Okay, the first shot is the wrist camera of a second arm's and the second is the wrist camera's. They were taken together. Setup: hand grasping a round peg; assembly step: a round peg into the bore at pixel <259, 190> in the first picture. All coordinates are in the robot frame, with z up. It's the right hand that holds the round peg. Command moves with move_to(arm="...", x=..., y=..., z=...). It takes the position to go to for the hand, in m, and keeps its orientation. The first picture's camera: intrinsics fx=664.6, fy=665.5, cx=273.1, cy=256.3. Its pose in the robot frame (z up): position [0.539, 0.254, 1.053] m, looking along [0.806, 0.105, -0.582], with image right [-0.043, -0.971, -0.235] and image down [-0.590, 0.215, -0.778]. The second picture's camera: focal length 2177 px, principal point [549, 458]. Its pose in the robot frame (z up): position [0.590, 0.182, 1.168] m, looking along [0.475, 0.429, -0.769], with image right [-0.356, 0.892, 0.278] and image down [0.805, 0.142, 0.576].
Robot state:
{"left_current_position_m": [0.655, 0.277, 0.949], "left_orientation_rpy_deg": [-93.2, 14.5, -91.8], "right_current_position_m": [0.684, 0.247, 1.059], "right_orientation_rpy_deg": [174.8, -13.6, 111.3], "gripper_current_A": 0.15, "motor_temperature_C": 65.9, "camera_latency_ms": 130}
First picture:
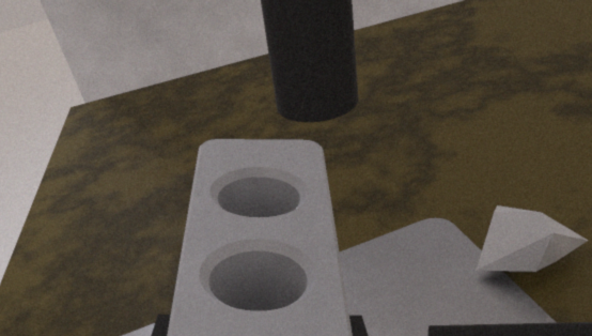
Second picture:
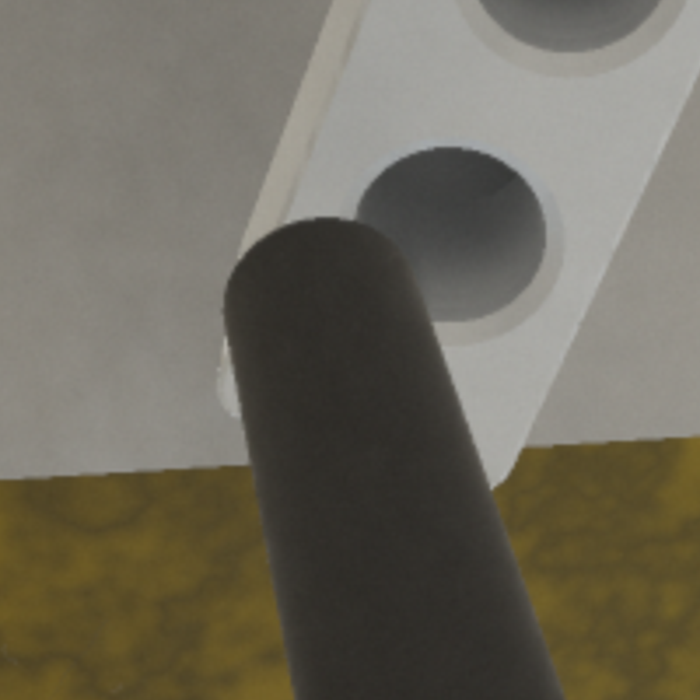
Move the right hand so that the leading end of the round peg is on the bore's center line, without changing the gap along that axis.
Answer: move_to(arm="right", x=0.684, y=0.260, z=1.062)
